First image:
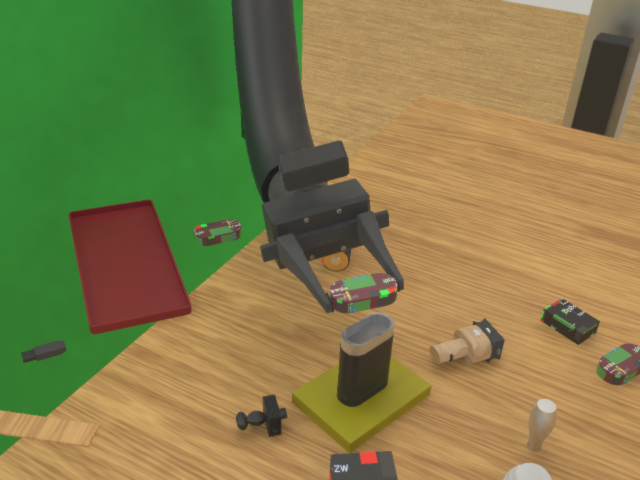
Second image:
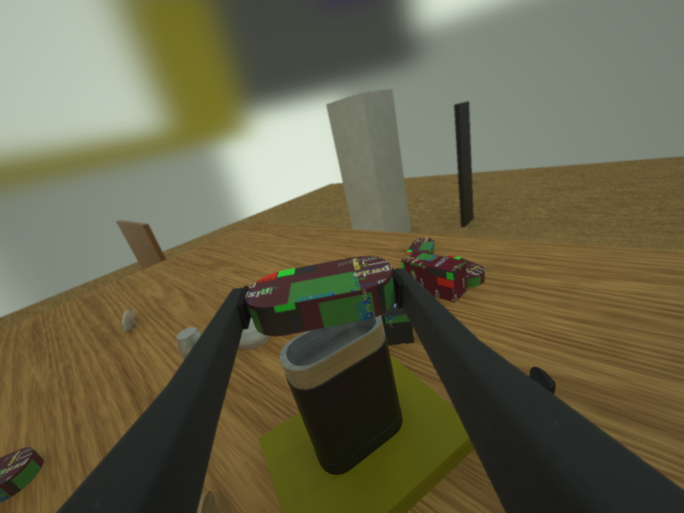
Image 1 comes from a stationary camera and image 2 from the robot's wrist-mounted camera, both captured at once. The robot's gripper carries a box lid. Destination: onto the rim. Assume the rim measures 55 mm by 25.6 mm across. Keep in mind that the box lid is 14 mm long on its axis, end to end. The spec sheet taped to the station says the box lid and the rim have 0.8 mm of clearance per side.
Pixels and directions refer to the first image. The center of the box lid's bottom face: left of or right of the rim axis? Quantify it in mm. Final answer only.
6.6 mm left

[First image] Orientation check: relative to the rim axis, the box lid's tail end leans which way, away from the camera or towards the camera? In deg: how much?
1 degree towards

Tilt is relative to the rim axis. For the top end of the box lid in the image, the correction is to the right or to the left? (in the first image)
right

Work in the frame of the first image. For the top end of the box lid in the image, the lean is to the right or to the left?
left

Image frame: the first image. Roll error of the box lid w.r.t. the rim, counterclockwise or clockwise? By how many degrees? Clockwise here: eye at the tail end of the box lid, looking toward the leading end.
25 degrees clockwise

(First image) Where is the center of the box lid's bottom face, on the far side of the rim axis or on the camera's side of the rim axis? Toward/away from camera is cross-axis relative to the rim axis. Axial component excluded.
Far side

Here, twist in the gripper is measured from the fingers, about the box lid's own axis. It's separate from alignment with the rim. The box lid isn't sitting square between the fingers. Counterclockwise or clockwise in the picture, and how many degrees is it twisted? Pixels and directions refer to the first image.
Clockwise, 2°

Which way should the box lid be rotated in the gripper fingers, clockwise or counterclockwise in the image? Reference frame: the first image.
Counterclockwise
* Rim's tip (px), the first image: (368, 328)
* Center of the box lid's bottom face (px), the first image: (363, 298)
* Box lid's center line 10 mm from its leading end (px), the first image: (363, 290)
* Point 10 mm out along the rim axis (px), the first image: (369, 320)
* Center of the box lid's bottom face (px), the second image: (324, 306)
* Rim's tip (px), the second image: (332, 334)
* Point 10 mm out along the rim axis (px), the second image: (327, 318)
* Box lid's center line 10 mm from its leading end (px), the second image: (320, 286)
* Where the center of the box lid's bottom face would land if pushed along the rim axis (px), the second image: (337, 350)
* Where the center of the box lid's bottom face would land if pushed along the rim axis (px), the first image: (361, 320)
